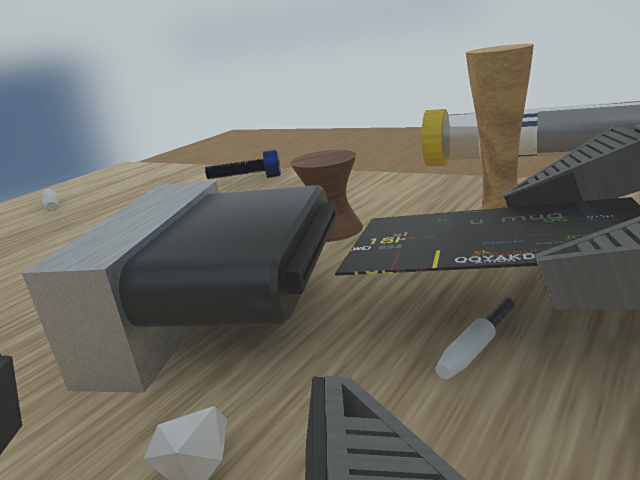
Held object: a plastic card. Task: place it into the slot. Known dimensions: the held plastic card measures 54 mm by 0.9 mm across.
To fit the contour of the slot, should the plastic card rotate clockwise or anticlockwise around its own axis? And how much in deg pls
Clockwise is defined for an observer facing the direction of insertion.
anticlockwise, 4.9°
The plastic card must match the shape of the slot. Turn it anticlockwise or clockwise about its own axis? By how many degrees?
anticlockwise, 4.9°
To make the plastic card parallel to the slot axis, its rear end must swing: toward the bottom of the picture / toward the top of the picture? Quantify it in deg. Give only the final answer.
down, 1.0°
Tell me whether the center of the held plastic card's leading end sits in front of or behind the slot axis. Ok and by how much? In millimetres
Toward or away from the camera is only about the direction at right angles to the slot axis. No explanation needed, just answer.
behind, 1 mm
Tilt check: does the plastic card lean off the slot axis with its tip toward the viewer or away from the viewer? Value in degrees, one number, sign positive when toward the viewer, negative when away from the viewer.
-5.4
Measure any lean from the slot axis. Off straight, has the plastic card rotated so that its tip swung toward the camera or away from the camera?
Away from the camera
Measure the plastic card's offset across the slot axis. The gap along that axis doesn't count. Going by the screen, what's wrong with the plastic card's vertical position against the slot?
It's low
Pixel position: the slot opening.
(321, 240)
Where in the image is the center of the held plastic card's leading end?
(355, 243)
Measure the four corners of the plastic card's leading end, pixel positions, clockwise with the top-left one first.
(370, 219), (371, 221), (336, 273), (335, 270)
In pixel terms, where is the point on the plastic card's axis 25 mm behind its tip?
(433, 237)
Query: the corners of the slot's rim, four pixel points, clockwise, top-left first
(334, 209), (335, 214), (304, 281), (302, 275)
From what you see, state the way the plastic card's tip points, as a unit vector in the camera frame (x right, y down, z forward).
[-0.95, 0.07, 0.32]
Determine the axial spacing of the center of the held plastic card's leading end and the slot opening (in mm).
11 mm
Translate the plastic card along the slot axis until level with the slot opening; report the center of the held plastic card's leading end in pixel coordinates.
(321, 244)
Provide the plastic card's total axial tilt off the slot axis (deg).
5.5°
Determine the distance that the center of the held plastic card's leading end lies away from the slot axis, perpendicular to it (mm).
1 mm
